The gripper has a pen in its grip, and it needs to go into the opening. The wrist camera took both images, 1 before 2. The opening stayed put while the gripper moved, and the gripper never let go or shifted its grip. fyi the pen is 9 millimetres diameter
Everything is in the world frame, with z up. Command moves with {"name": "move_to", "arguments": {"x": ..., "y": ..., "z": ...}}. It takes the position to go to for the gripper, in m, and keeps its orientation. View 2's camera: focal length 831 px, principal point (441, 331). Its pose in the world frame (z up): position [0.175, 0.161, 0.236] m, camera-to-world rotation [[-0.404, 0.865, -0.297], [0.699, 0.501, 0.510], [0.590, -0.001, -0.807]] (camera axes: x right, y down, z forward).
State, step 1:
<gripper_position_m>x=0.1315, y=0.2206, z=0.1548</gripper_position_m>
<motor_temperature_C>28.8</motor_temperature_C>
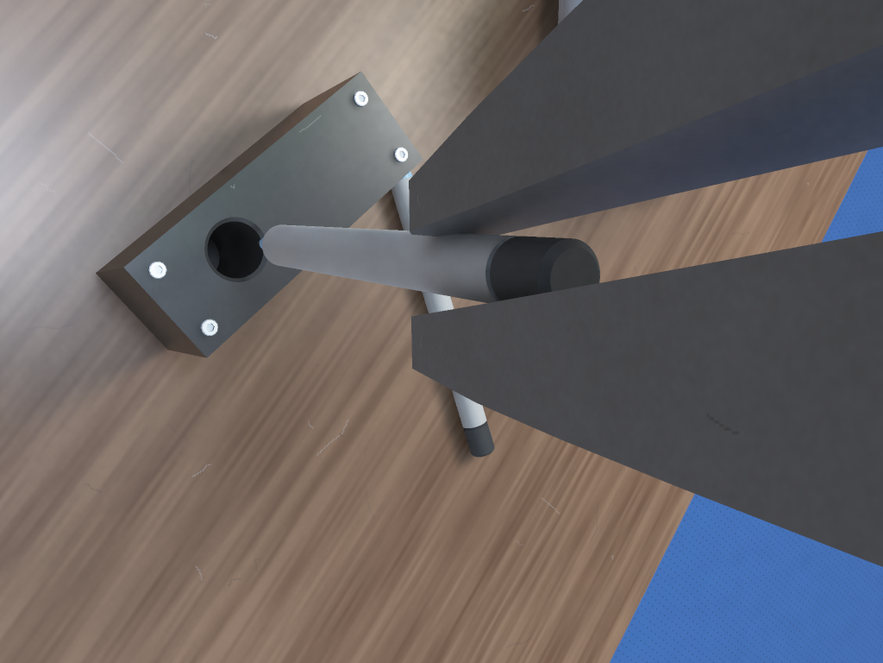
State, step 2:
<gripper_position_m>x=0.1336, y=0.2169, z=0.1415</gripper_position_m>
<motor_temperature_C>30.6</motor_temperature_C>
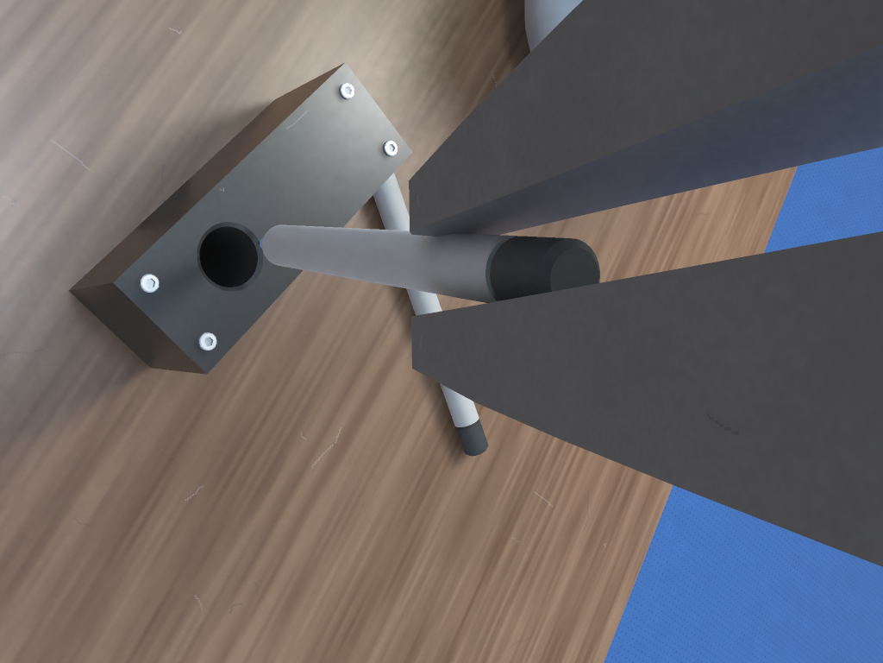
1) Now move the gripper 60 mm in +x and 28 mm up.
{"name": "move_to", "arguments": {"x": 0.1936, "y": 0.2169, "z": 0.1695}}
